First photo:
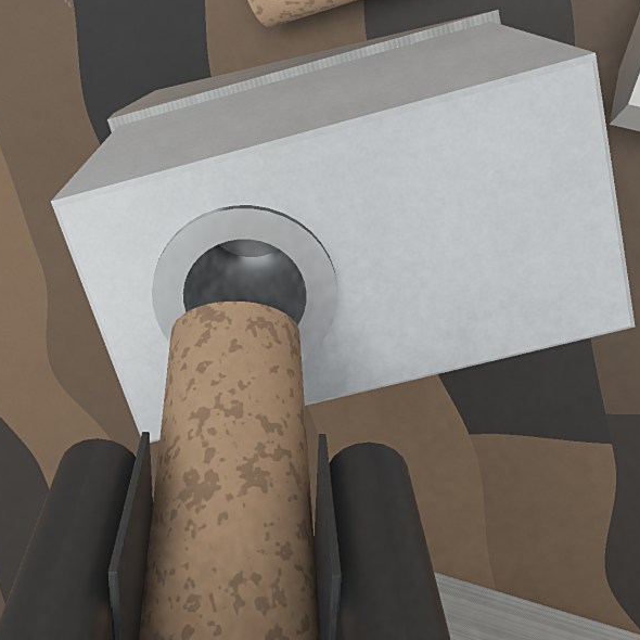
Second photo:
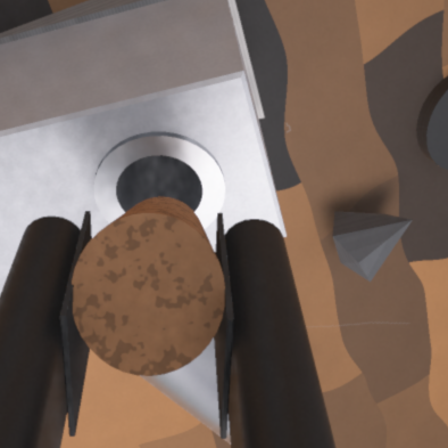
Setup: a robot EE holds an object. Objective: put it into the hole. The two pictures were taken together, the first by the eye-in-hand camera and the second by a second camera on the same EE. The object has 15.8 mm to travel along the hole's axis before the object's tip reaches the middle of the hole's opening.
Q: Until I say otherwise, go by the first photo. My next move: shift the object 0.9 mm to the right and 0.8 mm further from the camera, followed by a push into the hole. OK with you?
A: Not yet. Tilt the object's back end 3.5 deg to the left and 33.4 deg nearer to the camera, pivoting on its tip. Then make that move, and slide it straight in.
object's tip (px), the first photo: (235, 335)
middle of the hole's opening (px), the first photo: (244, 297)
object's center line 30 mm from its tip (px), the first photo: (231, 549)
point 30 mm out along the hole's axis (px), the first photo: (237, 391)
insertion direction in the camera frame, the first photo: [0.01, -0.32, 0.95]
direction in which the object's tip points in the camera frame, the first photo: [-0.01, -0.79, 0.61]
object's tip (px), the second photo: (161, 242)
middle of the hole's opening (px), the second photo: (159, 191)
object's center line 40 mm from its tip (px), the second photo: (149, 285)
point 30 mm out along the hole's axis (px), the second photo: (154, 291)
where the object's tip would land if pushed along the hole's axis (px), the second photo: (163, 195)
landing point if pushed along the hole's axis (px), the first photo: (239, 292)
